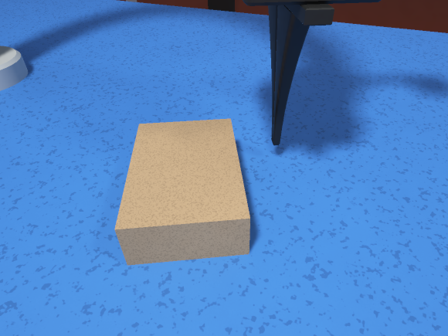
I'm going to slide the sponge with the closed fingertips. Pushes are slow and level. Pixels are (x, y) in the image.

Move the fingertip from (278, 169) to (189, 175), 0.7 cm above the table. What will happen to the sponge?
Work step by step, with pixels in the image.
In the image, it goes mostly left.
The center of mass is at (187, 180). Projected to the push's height, it's at (188, 188).
The push's line passes above the center of mass.
Pushing left, above the center of mass, turns it counterclockwise.
Answer: It slides, and turns counterclockwise by about 15° (seen from above).
